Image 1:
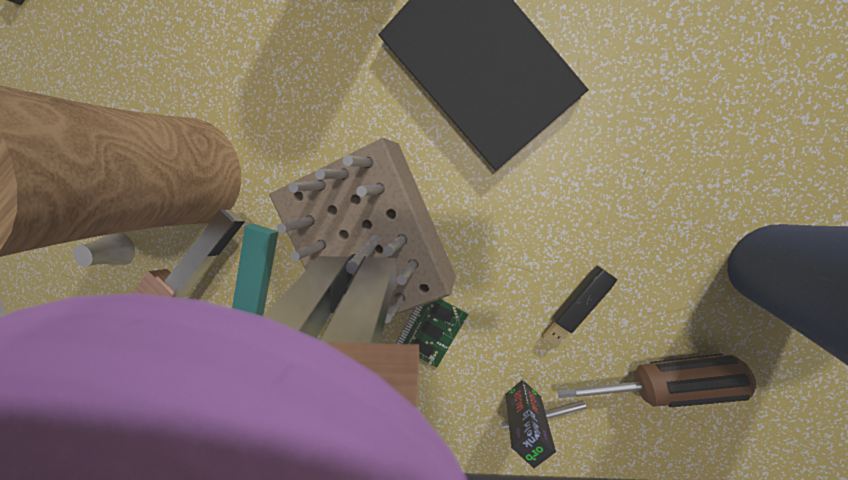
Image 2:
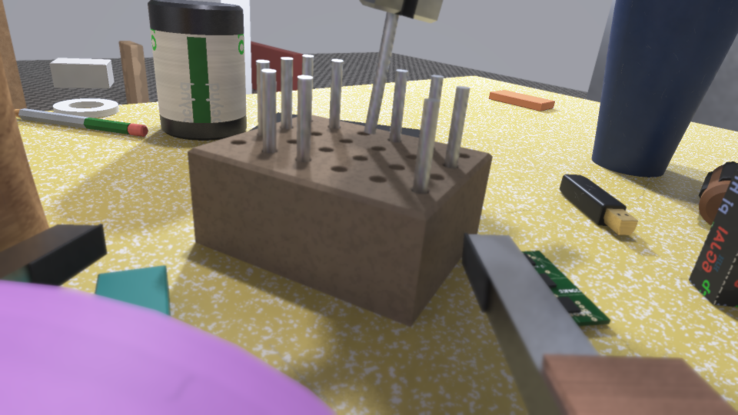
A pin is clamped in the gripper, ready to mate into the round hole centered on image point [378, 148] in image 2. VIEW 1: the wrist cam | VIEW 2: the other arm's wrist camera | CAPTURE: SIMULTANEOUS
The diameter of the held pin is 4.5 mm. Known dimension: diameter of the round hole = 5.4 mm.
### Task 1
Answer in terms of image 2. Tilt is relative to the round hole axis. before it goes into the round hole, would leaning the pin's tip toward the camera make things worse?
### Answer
yes

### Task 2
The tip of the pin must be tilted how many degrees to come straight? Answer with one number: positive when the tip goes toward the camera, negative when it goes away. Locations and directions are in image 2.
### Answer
-5°

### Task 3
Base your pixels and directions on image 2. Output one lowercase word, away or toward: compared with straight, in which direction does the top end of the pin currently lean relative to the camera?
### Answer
away

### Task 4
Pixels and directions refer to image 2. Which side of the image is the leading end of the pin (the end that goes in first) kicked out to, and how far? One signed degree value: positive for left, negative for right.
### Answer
6°

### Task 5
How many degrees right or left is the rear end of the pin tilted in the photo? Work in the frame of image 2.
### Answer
6° right.

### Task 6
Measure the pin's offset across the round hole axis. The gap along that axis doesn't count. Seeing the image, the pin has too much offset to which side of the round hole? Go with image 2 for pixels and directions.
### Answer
The left

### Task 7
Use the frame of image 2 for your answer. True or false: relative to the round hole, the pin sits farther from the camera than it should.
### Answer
True
